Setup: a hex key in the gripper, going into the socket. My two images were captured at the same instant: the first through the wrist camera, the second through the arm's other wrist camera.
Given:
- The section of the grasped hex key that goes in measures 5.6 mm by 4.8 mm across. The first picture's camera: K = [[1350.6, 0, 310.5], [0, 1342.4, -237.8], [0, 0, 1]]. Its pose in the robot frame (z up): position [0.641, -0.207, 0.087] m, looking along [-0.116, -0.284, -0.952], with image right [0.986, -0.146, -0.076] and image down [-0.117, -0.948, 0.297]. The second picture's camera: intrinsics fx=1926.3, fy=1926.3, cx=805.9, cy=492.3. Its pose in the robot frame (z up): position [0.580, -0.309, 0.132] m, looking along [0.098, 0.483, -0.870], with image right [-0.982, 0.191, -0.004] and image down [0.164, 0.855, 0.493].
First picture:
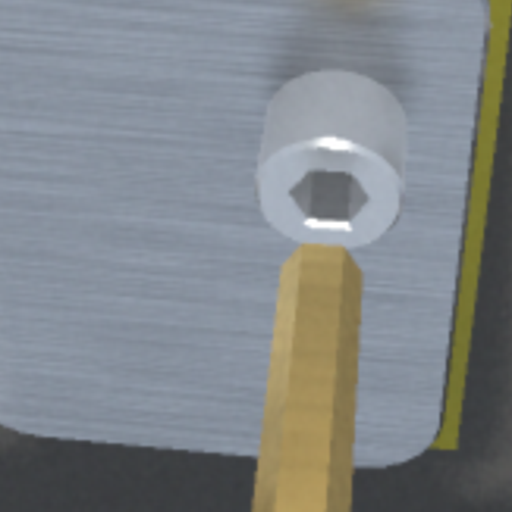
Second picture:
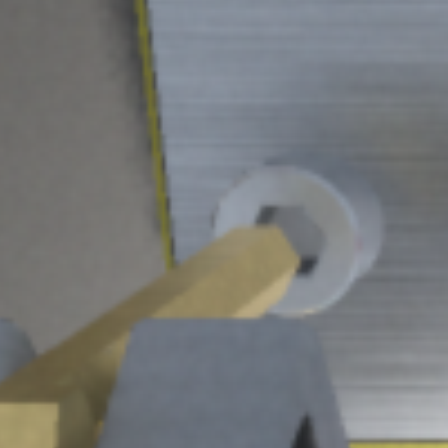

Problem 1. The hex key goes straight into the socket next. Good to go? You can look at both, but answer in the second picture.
Yes. It's lined up and straight, so slide it straight in.
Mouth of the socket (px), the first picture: (328, 199)
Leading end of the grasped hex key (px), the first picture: (322, 265)
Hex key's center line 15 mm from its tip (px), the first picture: (304, 469)
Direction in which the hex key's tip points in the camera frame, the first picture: [0.08, -0.47, 0.88]
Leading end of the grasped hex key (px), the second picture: (261, 260)
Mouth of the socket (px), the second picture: (284, 242)
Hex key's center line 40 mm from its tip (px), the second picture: (33, 431)
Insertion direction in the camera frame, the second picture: [0.00, -0.32, 0.95]
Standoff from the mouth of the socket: 6 mm
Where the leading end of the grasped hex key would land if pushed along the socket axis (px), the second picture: (284, 242)
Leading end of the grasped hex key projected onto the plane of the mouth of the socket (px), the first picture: (328, 199)
